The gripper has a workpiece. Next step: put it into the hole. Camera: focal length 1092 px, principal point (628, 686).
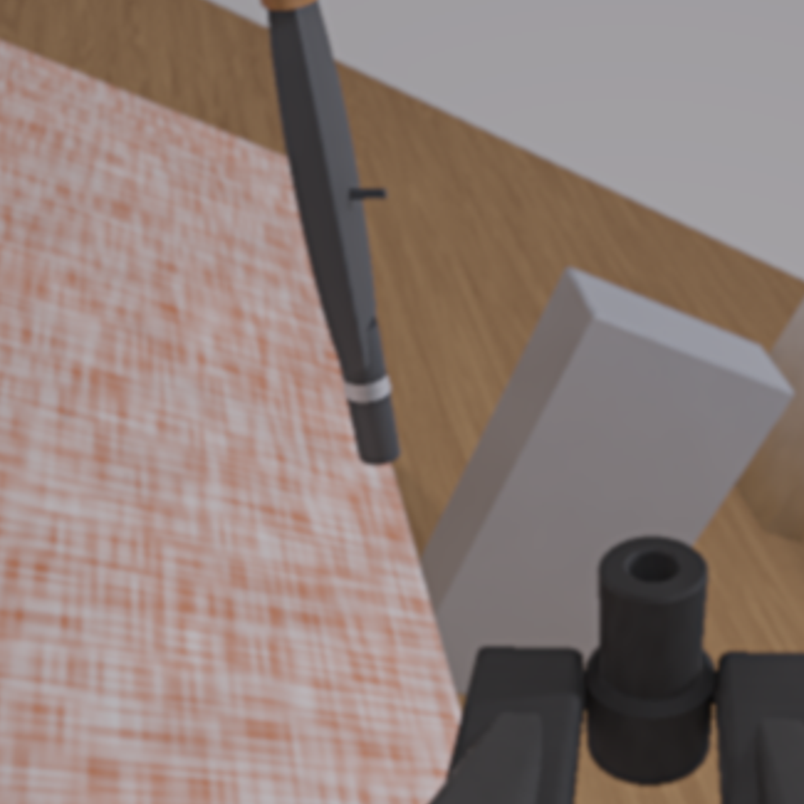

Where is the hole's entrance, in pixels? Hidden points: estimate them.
(653, 565)
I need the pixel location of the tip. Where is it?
(379, 455)
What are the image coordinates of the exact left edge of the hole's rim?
(627, 567)
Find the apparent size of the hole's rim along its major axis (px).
52 px
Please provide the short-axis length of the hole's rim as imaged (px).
31 px
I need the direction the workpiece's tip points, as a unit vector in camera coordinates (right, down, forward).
[0.02, 0.74, 0.67]
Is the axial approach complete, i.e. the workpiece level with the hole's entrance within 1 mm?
yes
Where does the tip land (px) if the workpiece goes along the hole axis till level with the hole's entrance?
(380, 461)
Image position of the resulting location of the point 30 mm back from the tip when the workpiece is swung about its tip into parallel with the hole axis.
(327, 143)
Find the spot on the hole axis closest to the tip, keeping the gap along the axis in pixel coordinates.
(653, 558)
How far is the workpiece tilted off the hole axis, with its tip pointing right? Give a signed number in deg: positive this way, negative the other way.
1
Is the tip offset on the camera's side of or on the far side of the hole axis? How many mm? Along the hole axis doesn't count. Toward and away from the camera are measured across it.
far side, 21.0 mm
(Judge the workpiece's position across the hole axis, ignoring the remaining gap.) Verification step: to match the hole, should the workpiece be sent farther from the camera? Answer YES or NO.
NO
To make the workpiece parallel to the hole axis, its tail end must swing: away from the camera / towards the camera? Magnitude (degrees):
towards, 1°
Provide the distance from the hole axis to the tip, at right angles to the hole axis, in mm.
33.1 mm
